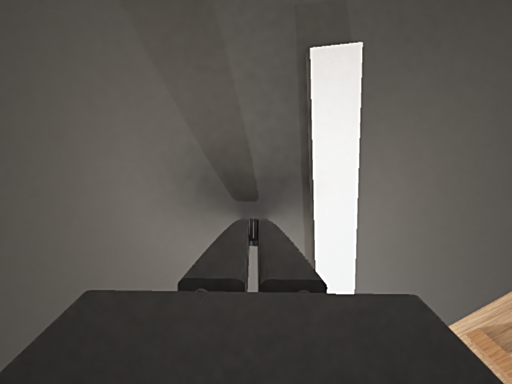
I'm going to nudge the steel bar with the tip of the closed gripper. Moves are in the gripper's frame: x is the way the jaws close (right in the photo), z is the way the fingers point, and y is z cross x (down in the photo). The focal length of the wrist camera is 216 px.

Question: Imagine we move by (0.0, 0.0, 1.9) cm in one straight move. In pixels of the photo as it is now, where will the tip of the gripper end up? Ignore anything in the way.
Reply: (254, 211)

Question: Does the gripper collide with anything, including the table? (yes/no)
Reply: yes
